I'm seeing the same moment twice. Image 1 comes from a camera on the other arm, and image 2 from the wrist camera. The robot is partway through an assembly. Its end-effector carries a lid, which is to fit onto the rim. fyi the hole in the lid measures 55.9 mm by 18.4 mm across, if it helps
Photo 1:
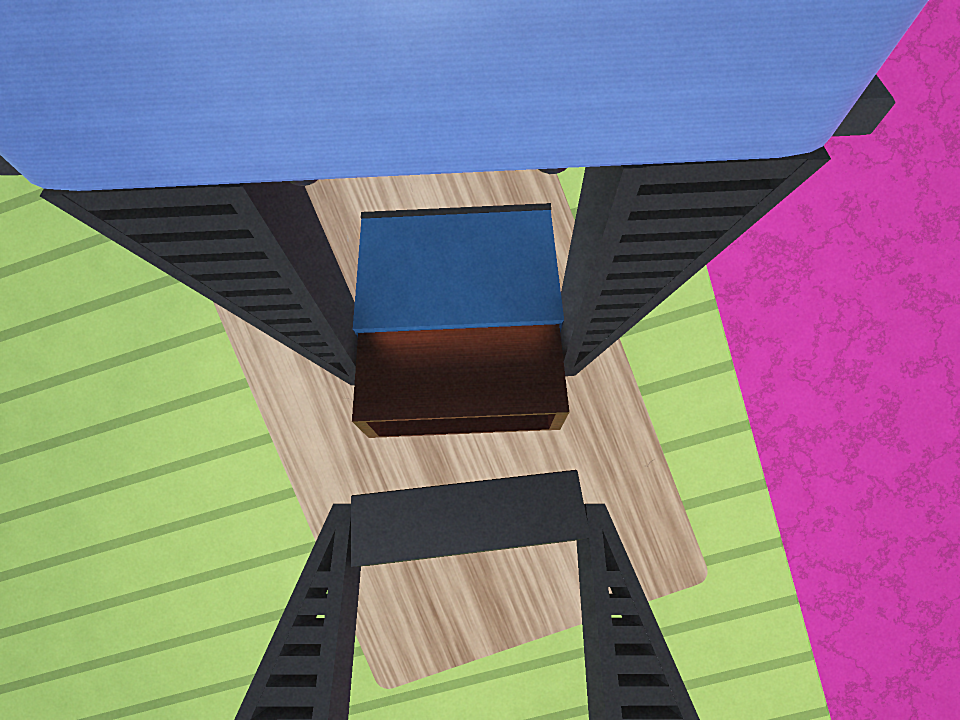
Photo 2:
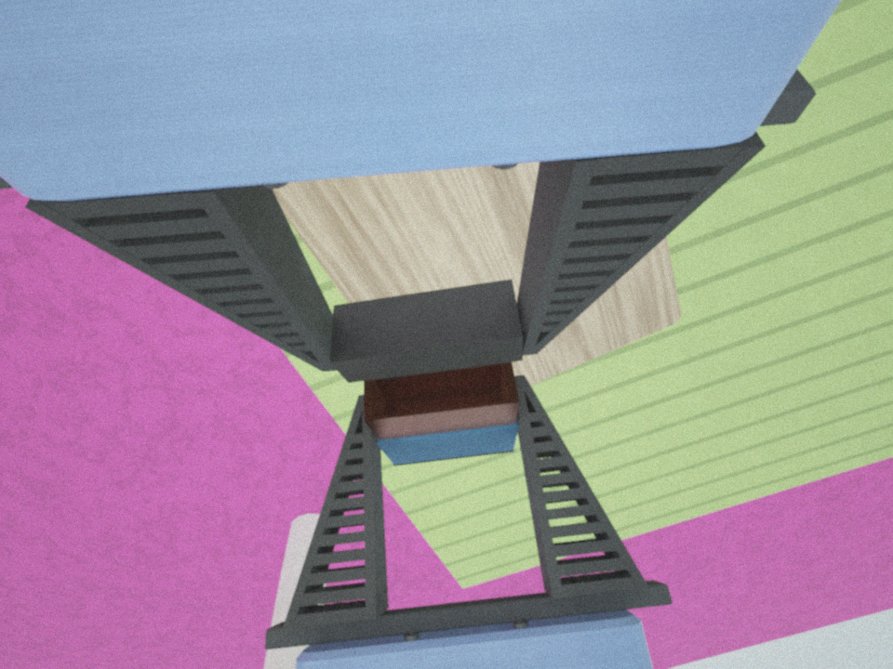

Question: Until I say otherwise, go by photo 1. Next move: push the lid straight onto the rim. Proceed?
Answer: No. Tilt the lid's back end 4° left, pivoting on its leading end. Shift the lid 1 mm left and 10 mm towards the camera. Then slide it straight on.
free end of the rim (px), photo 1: (462, 425)
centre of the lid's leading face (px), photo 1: (466, 487)
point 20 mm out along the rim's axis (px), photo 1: (464, 503)
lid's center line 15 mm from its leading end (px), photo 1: (472, 545)
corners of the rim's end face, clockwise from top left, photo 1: (351, 421), (569, 412), (560, 429), (368, 438)
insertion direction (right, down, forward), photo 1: [-0.04, -0.92, 0.39]
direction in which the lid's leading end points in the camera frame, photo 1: [-0.11, -0.91, 0.39]
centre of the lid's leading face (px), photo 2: (432, 344)
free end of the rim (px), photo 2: (439, 388)
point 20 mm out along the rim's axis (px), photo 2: (433, 365)
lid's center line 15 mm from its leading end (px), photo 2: (423, 322)
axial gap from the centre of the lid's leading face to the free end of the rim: 15 mm
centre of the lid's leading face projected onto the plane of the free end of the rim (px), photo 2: (436, 363)
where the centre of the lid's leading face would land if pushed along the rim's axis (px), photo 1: (465, 435)
